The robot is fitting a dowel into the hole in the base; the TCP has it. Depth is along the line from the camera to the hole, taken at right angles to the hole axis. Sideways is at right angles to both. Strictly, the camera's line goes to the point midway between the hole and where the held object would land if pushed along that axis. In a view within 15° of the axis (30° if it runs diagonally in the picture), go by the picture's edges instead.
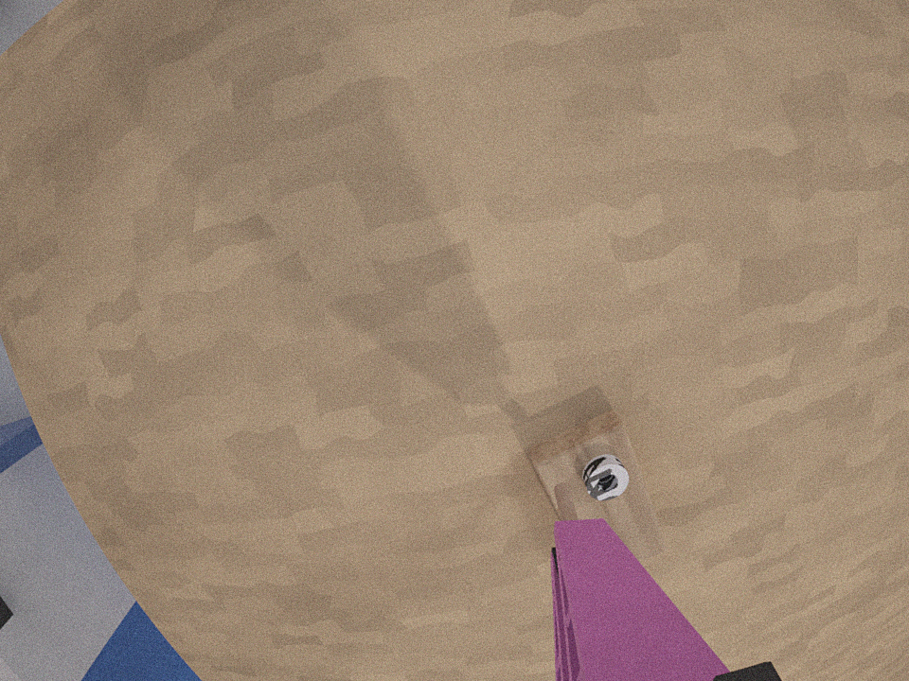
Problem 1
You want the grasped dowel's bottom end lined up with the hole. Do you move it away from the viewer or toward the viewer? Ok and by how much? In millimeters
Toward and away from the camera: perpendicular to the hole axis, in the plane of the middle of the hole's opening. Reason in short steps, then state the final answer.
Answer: Tip at (561, 488), hole at (607, 482)
Gap along the axis ≈ 2.5 mm
Pushed straight in, it lands at (560, 484)
Its miss has a component of 17.4 px toward the viewer
Scale that way ≈ 2.24 px/mm
Offset = 17.4 / 2.24 = 7.8 mm
=> away, 7.8 mm

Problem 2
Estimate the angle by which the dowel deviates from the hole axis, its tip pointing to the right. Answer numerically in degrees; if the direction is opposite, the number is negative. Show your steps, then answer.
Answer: Tip at (561, 488)
10 mm back along its center line: (566, 508)
If it were straight, that would be at (567, 504)
The difference has a component of 2.1 px to the left
At about 3.06 px/mm, that's 2.1 / 3.06 = 0.7 mm
Its rear end leans asin(0.7 / 10) = 4° that way, so its tip points to the right
=> +4

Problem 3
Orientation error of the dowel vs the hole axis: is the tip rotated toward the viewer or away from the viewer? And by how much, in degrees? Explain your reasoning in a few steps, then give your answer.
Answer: Tip at (561, 488)
10 mm back along its center line: (566, 508)
If it were straight, that would be at (567, 504)
The difference has a component of 3.5 px away from the viewer
At about 2.35 px/mm, that's 3.5 / 2.35 = 1.5 mm
Its rear end leans asin(1.5 / 10) = 9° that way, so its tip points toward the viewer
=> toward, 9 degrees

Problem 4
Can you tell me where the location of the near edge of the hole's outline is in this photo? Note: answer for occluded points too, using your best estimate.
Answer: (605, 475)

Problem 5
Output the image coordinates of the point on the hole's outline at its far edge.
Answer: (610, 489)

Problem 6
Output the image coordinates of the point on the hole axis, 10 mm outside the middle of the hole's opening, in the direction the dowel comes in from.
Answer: (615, 498)

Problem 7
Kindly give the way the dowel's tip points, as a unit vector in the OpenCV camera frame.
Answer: [0.00, -0.42, 0.91]
